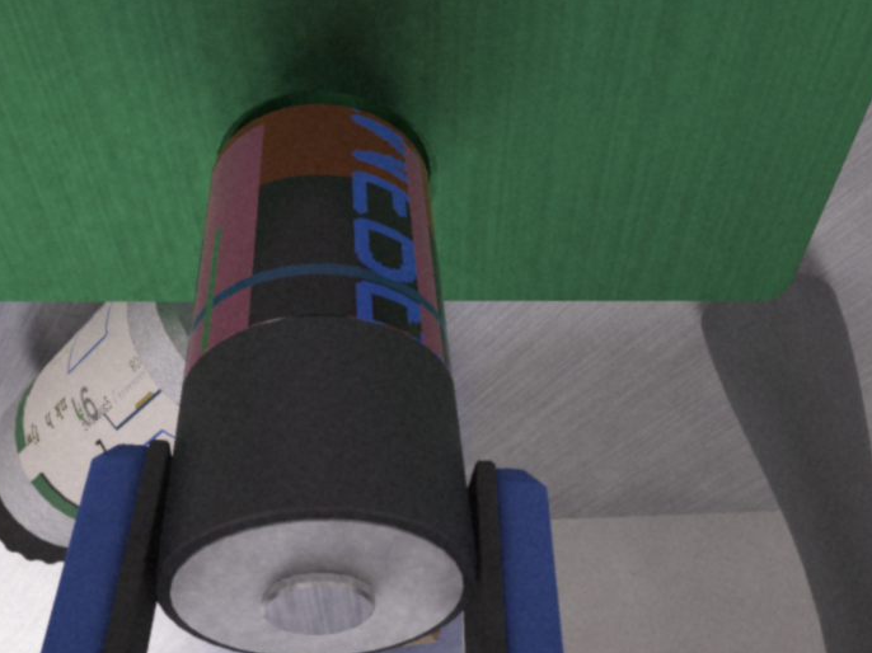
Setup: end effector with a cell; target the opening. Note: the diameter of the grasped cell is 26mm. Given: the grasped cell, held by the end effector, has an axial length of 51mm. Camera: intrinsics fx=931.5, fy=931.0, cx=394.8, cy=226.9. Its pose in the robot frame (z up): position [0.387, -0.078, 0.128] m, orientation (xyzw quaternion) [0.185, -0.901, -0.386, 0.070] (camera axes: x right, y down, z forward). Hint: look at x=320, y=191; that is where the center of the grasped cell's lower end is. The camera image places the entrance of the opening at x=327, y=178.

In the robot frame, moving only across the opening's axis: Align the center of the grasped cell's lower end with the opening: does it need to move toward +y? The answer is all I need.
Yes
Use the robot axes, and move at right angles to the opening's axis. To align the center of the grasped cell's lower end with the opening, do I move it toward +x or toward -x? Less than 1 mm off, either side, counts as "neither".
-x
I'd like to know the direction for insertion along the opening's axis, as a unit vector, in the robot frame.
[0.00, 0.00, -1.00]
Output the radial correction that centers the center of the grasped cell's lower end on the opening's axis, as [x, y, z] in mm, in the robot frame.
[-1.8, 3.9, 0.0]
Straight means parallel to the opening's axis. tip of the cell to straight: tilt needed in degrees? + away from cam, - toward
-4°
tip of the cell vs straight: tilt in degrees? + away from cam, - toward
+4°
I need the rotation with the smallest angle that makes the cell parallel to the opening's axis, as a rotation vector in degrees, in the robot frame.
[-5, 3, 0]
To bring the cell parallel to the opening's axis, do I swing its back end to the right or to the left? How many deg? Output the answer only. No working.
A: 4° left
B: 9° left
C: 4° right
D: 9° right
A
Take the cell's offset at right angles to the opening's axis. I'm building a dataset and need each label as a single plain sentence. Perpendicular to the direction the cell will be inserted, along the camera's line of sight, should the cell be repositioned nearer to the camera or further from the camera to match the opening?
It should be repositioned further from the camera.
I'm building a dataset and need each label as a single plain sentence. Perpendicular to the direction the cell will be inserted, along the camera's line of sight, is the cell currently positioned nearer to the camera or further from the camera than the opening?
It is positioned nearer to the camera.
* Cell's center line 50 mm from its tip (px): x=318, y=596
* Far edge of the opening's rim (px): x=320, y=247
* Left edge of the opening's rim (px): x=223, y=167
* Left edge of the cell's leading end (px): x=210, y=184
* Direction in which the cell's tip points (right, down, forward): [-0.06, -0.68, 0.73]
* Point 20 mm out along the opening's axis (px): x=315, y=299
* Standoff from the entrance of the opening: 7 mm
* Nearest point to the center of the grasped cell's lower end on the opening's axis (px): x=323, y=216
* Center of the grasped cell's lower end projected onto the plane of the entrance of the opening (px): x=324, y=153
